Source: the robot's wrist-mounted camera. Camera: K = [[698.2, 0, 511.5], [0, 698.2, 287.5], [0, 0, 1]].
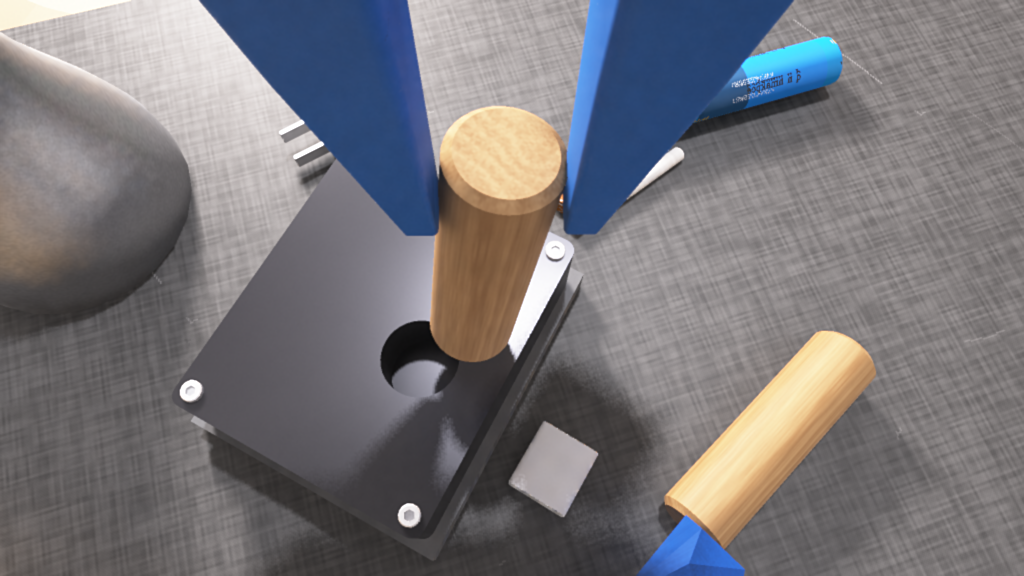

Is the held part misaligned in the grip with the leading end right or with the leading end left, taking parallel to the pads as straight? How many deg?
Left, 7°
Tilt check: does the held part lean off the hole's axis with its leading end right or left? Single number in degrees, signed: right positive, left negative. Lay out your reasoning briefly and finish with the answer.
Leading end at (471, 324)
50 mm back along its center line: (488, 242)
If it were straight, that would be at (461, 259)
The difference has a component of 30.8 px right
At about 4.48 px/mm, that's 30.8 / 4.48 = 6.9 mm
Its top leans asin(6.9 / 50) = 8° that way, so its leading end points left
=> -8
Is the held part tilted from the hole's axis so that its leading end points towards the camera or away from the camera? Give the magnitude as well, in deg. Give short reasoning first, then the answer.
Leading end at (471, 324)
50 mm back along its center line: (488, 242)
If it were straight, that would be at (461, 259)
The difference has a component of 9.2 px away from the camera
At about 4.15 px/mm, that's 9.2 / 4.15 = 2.2 mm
Its top leans asin(2.2 / 50) = 3° that way, so its leading end points towards the camera
=> Towards, 3°
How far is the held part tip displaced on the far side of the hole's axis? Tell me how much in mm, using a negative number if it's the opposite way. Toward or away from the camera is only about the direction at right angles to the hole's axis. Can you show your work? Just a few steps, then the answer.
Leading end at (471, 324), hole at (419, 358)
Gap along the axis ≈ 14.3 mm
Pushed straight in, it lands at (473, 338)
Its miss has a component of 3.3 px away from the camera
Scale that way ≈ 3.15 px/mm
Offset = 3.3 / 3.15 = 1.0 mm
=> 1.0
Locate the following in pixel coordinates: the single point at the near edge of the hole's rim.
(430, 395)
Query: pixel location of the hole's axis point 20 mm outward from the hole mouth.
(411, 340)
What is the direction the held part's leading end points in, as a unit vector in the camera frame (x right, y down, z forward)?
[-0.13, 0.42, 0.90]
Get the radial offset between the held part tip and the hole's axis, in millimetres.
17.4 mm
